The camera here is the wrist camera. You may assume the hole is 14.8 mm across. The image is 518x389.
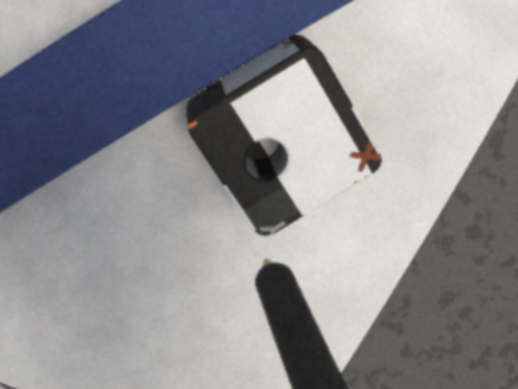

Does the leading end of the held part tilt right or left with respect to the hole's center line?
Left
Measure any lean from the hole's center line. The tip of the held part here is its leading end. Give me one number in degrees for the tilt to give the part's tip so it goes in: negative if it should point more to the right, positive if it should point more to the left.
-2°
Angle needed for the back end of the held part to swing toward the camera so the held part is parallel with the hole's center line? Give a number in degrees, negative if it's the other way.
-1
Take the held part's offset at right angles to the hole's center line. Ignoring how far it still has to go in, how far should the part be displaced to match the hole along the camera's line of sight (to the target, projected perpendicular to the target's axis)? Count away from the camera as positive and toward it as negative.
-5.2 mm
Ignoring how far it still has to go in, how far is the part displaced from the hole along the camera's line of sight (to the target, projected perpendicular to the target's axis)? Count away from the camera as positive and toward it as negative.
+5.2 mm
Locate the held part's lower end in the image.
(266, 260)
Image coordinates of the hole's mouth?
(266, 160)
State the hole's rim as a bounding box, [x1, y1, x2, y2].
[245, 139, 288, 180]
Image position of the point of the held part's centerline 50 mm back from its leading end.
(305, 356)
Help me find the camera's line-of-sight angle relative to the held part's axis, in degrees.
26°
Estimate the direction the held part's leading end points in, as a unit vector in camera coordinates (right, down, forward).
[-0.22, -0.24, 0.94]
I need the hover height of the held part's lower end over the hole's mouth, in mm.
60.3 mm
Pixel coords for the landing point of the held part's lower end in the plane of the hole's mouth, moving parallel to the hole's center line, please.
(243, 183)
